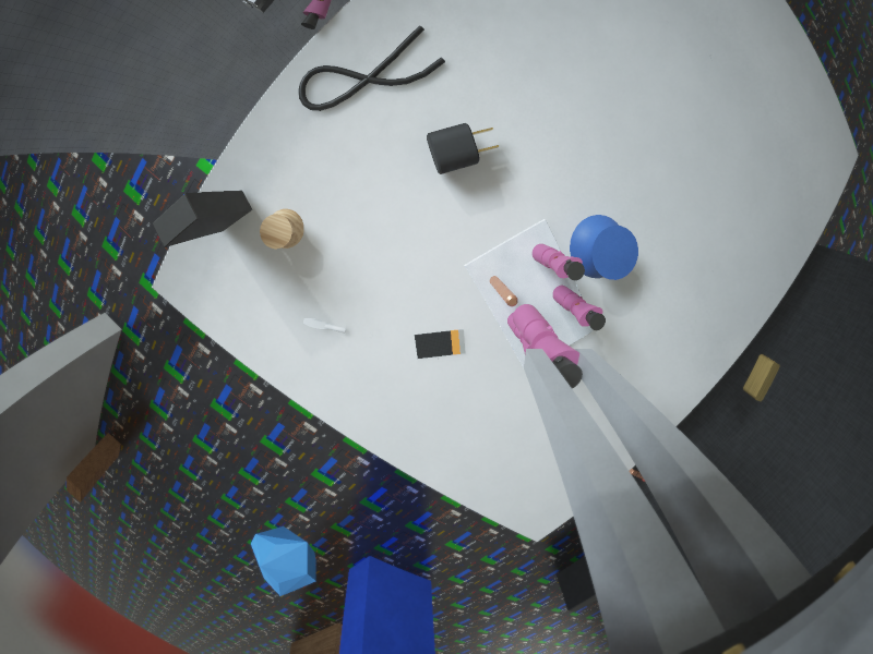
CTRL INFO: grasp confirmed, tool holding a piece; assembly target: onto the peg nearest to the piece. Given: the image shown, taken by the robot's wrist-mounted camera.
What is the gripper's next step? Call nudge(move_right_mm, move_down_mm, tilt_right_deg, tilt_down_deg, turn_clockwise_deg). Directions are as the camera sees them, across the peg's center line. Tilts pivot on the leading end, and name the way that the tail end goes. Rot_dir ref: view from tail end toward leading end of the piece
nudge(-0.4, -0.4, 1, -2, 0)
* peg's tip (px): [512, 301]
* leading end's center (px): [525, 316]
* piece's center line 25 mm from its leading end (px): [539, 335]
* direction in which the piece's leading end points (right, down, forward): [-0.03, -0.40, 0.92]
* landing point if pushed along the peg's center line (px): [513, 302]
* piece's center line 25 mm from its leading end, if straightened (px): [540, 333]
